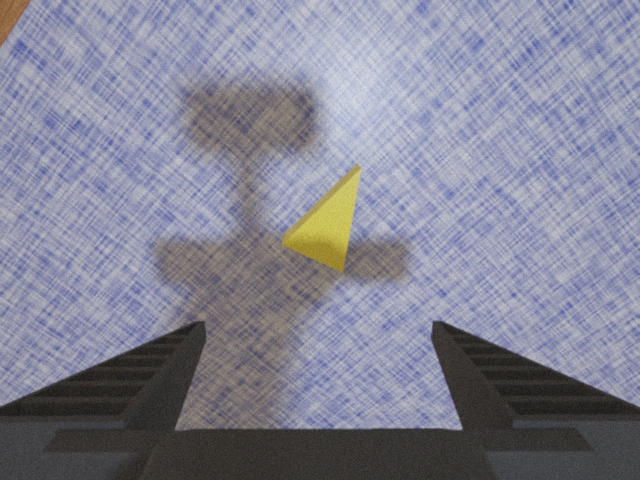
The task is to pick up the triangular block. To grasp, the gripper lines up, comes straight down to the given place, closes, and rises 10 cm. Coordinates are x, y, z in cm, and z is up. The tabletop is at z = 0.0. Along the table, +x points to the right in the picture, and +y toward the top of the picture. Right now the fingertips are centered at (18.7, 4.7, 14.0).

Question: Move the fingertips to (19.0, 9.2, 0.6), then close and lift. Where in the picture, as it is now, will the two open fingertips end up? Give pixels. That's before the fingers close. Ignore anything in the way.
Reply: (262, 149) and (384, 149)

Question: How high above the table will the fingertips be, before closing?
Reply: 0.6 cm

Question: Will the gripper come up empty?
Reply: Yes.

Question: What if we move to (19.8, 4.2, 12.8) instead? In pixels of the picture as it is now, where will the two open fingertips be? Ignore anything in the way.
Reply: (244, 322) and (449, 322)

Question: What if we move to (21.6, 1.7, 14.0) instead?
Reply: (293, 400) and (503, 399)

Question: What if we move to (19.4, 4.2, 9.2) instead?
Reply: (249, 280) and (415, 280)

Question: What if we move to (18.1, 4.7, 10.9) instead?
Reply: (210, 288) and (394, 288)

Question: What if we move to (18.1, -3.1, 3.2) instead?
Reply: (252, 342) and (366, 341)

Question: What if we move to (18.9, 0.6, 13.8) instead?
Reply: (222, 422) and (424, 421)

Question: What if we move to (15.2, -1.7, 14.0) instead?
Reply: (130, 471) and (324, 470)

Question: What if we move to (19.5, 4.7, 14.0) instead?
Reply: (227, 329) and (453, 329)
